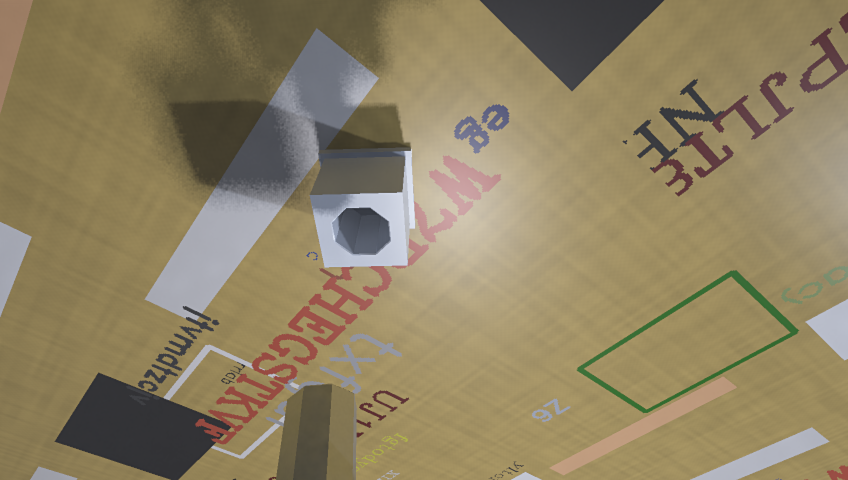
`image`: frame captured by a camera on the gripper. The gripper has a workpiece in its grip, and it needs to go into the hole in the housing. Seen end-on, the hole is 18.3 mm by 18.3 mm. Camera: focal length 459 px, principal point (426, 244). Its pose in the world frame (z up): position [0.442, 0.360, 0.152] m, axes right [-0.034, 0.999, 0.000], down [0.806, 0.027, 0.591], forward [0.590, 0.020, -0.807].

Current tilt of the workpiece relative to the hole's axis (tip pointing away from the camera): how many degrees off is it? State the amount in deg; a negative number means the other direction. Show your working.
Tip at (323, 401)
10 mm back along its center line: (320, 438)
If it were straight, that would be at (315, 437)
The difference has a component of 0.9 px further from the camera
At about 2.3 px/mm, that's 0.9 / 2.3 = 0.4 mm
Its back end leans asin(0.4 / 10) = 2° that way, so its tip points nearer to the camera
So: -2
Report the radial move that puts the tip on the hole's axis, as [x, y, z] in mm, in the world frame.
[-16.5, 4.6, 0.0]
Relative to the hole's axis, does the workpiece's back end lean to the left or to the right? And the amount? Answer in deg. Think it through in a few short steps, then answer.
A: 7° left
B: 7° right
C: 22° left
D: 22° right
Tip at (323, 401)
10 mm back along its center line: (320, 438)
If it were straight, that would be at (315, 437)
The difference has a component of 4.9 px to the right
At about 4.23 px/mm, that's 4.9 / 4.23 = 1.2 mm
Its back end leans asin(1.2 / 10) = 7° that way, so its tip points to the left
So: B
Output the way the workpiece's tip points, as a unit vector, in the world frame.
[-0.06, -0.11, -0.99]
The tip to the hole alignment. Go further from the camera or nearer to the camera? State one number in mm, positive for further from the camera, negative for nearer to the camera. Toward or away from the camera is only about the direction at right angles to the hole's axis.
-17.1
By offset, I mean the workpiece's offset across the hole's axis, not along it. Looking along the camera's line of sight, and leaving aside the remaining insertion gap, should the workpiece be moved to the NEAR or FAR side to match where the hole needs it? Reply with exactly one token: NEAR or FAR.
NEAR
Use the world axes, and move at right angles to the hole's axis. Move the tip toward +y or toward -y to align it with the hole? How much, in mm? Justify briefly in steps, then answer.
Move to the right ≈ 0.9 mm, along [0.22, 0.98, 0.00]
Move further from the camera ≈ -17.1 mm, along [0.98, -0.22, 0.00]
y: 0.9 × 0.98 + -17.1 × -0.22 = 4.6 mm
So: 4.6 mm +y
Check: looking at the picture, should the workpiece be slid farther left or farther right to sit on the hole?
Farther right
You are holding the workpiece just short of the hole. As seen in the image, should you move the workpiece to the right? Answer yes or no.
Yes
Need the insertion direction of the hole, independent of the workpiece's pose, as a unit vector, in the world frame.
[0.00, 0.00, -1.00]
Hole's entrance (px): (361, 232)
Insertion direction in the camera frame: [0.00, -0.59, 0.81]
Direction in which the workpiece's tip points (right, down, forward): [-0.10, -0.64, 0.76]
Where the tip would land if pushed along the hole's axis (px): (350, 270)
